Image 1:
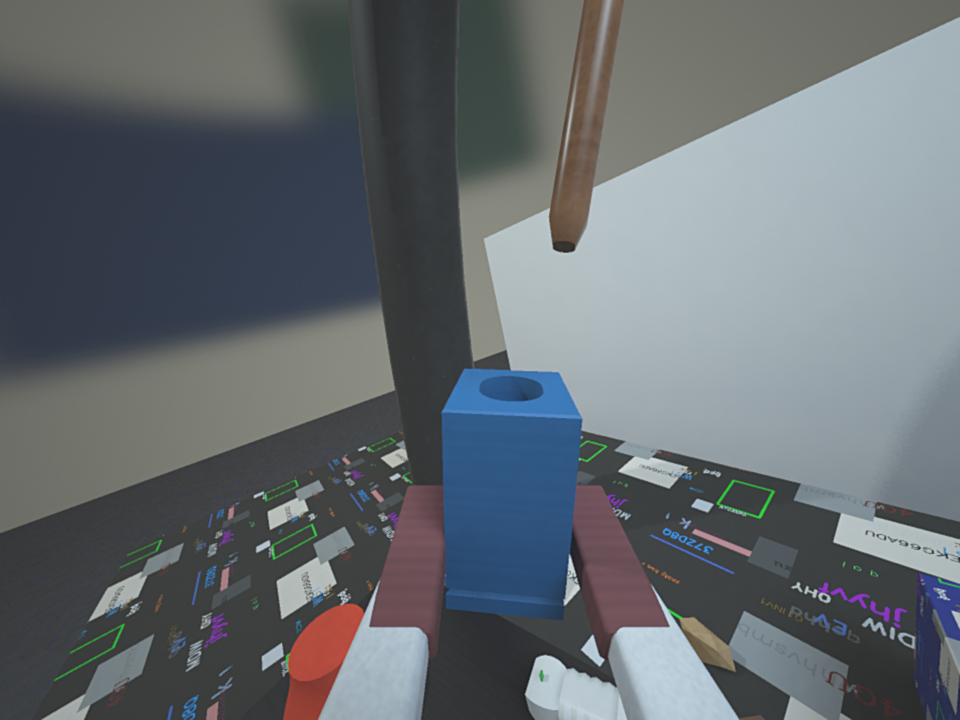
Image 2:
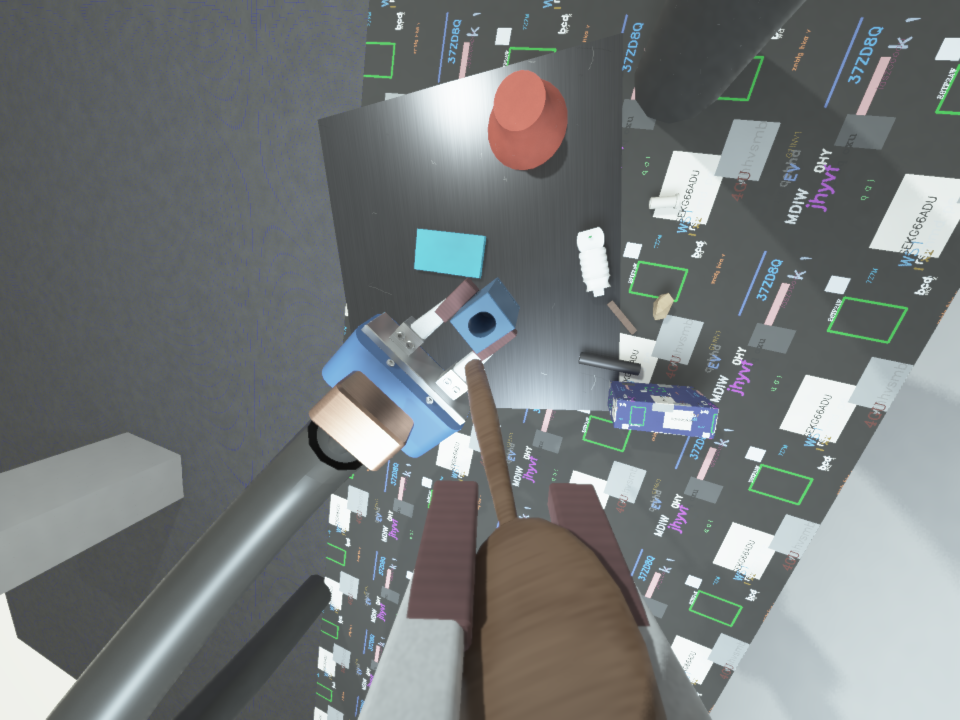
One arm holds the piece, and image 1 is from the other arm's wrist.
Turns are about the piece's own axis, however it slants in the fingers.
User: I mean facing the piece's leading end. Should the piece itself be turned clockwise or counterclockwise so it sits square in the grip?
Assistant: Counterclockwise
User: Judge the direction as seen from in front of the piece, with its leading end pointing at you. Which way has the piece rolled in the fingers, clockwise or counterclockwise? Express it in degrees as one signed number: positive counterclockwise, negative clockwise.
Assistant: -27
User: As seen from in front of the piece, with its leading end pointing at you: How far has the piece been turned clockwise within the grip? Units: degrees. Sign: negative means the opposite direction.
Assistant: +27
